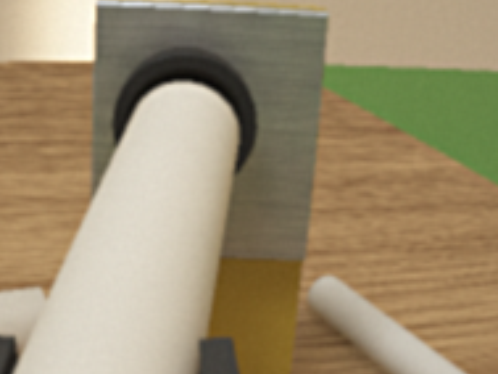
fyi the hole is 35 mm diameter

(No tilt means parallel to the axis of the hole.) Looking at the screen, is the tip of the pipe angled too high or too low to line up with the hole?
Too high

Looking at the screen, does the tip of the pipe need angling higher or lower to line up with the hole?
Lower

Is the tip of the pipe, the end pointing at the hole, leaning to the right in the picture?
Yes
